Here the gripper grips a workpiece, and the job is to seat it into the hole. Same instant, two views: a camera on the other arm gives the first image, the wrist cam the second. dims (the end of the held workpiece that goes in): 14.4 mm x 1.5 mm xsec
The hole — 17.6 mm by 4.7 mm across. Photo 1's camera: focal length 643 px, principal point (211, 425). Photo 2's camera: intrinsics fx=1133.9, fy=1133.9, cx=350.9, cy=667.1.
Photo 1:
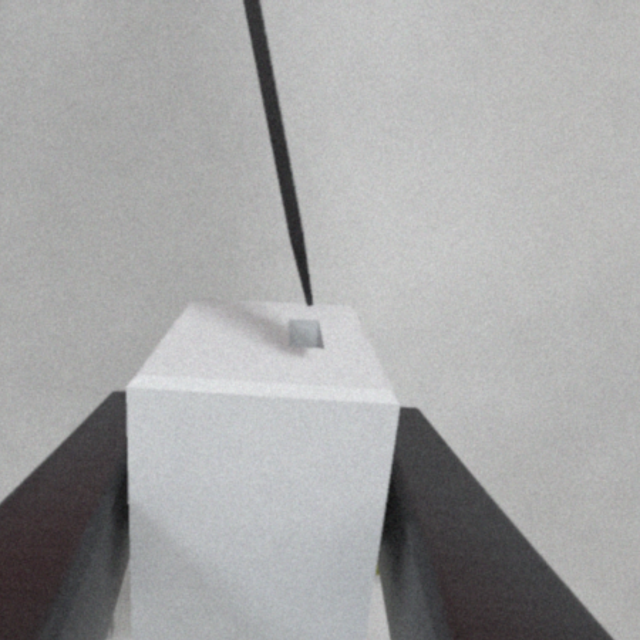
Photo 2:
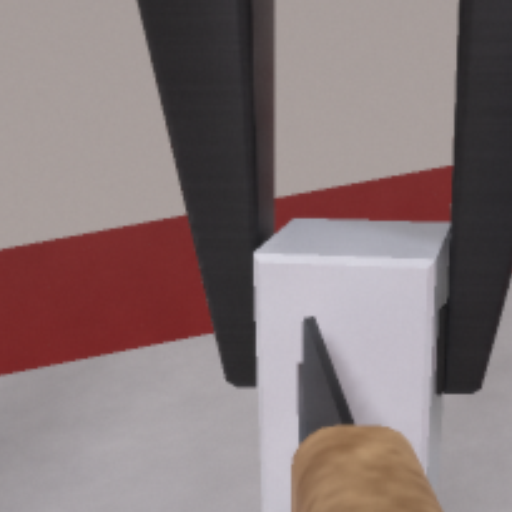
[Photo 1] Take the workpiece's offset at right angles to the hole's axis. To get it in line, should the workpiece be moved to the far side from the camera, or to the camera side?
To the far side from the camera, 13.0 mm.

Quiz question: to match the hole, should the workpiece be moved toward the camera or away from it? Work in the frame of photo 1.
Away from it

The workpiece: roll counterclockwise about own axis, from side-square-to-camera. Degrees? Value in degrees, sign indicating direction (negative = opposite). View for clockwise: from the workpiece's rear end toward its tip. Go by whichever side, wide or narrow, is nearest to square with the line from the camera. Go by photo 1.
-1

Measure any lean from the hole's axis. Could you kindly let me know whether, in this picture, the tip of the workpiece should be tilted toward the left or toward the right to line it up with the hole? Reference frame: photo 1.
The tip should be tilted toward the left.

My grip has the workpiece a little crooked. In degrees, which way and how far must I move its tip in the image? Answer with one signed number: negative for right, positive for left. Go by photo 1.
16°
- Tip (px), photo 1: (309, 300)
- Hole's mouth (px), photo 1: (305, 332)
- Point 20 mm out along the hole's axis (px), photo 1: (317, 186)
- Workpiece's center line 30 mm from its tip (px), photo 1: (257, 28)
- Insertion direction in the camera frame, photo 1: [-0.03, 0.93, 0.37]
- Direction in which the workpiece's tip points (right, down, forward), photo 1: [0.24, 0.92, 0.31]
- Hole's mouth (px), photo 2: (311, 413)
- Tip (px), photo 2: (304, 349)
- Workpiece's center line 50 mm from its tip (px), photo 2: (341, 463)
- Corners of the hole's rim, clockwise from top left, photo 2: (297, 362), (324, 363), (325, 463), (298, 461)
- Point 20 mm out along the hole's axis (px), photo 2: (289, 452)
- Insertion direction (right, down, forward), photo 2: [0.14, -0.50, 0.85]
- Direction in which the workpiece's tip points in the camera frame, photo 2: [-0.13, -0.52, 0.84]
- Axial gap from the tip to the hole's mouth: 7.1 mm
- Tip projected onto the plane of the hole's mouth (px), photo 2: (312, 338)
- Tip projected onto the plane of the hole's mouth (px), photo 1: (305, 356)

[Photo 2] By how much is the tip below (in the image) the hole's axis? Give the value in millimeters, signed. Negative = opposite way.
-13.0

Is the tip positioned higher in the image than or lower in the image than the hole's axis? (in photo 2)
Higher
